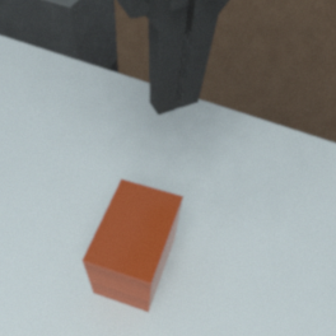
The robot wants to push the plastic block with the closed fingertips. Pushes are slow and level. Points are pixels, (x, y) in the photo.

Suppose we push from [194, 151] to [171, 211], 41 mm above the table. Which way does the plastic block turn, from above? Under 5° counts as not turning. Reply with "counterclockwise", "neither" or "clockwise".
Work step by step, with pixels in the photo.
In the photo, it goes mostly down.
The center of mass is at [135, 247]. Projected to the push's height, it's at [135, 235].
The push's line passes right of the center of mass.
Pushing down, right of the center of mass, turns it clockwise.
Answer: clockwise
